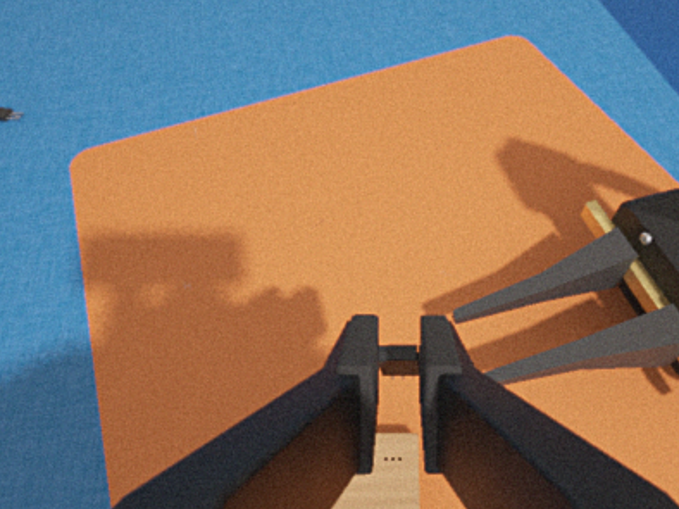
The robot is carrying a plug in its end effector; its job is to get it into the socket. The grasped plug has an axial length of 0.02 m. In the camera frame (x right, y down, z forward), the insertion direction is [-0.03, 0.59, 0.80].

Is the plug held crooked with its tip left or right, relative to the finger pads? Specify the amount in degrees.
Right, 4.0°
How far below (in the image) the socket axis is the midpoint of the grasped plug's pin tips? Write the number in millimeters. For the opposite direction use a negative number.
-2.6
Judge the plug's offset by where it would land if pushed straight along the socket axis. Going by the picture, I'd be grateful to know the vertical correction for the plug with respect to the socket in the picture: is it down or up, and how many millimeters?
Down, 2.6 mm
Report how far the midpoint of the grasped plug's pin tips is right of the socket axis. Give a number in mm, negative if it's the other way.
+2.0
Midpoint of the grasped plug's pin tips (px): (403, 377)
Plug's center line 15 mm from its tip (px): (398, 359)
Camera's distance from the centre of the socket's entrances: 20.3 cm
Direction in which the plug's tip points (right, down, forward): [0.05, 0.53, 0.85]
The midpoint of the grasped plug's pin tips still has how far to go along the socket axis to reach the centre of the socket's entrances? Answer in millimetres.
Unclear when looking along the axis: about 63 to 84 mm. A side view would help.
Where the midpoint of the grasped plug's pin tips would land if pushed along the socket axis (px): (398, 451)
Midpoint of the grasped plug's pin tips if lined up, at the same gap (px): (394, 387)
